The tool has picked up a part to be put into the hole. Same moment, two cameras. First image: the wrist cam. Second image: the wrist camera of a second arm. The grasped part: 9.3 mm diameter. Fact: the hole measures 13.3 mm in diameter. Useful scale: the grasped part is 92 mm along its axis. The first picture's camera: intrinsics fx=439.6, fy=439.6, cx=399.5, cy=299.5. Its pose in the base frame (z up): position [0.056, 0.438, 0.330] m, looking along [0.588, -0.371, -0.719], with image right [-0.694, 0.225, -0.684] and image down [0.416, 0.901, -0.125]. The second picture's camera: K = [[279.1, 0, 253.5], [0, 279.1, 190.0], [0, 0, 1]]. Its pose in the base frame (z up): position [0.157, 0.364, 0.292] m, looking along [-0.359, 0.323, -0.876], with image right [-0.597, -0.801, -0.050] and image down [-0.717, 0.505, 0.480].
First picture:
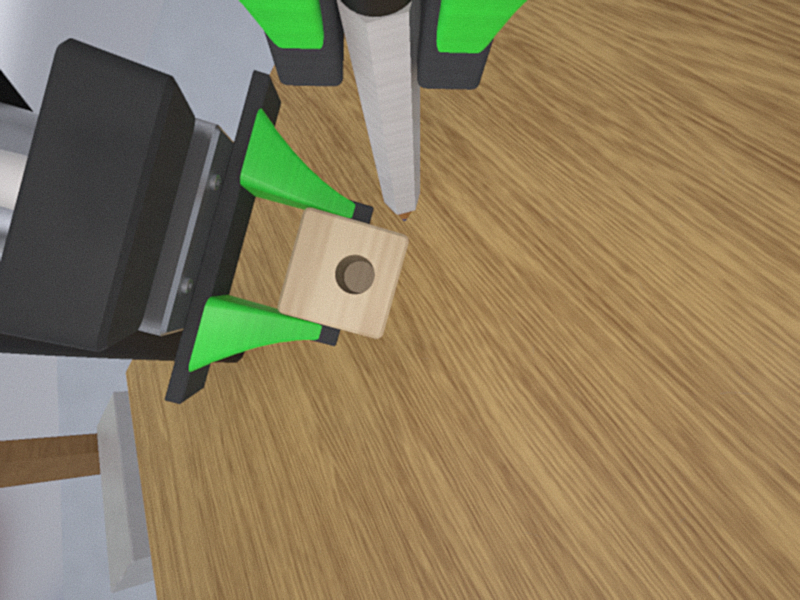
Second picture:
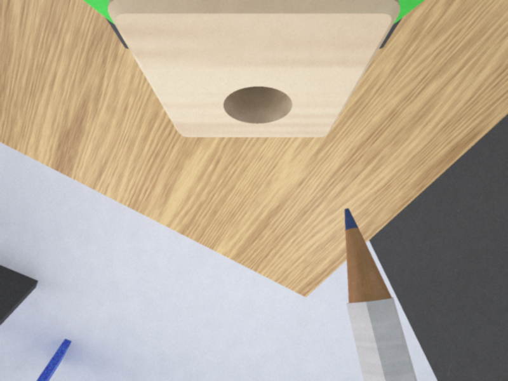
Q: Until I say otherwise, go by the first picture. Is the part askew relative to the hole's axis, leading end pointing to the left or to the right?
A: Right
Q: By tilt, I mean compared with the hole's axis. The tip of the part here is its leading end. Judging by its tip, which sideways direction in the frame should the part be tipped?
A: Left
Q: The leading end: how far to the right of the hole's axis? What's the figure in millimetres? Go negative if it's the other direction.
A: 15.7
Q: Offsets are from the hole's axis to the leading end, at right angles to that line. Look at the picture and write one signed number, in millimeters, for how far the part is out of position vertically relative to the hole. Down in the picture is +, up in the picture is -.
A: -15.6 mm
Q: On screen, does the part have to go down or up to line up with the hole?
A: Down
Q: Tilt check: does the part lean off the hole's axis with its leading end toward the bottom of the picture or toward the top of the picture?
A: Down
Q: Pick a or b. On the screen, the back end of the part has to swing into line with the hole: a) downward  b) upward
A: a
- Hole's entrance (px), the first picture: (354, 274)
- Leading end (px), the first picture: (404, 219)
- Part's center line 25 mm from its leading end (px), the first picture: (401, 187)
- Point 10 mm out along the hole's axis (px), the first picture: (353, 273)
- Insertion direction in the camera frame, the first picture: [-0.05, -0.03, 1.00]
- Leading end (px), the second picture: (346, 208)
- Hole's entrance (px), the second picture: (257, 107)
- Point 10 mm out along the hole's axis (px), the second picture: (257, 155)
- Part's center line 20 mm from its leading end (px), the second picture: (372, 308)
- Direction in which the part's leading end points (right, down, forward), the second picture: [-0.12, -0.92, 0.37]
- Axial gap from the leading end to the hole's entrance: 18.0 mm
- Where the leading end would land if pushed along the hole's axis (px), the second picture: (340, 132)
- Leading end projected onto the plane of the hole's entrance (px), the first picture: (401, 227)
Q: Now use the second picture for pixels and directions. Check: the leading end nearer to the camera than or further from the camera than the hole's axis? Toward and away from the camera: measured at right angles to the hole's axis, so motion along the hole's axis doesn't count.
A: Further
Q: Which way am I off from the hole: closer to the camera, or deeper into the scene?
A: Deeper into the scene.
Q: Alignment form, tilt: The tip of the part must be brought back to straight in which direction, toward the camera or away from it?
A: The tip must be brought back 6° toward the camera.
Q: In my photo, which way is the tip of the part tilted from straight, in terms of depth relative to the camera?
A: Away from the camera
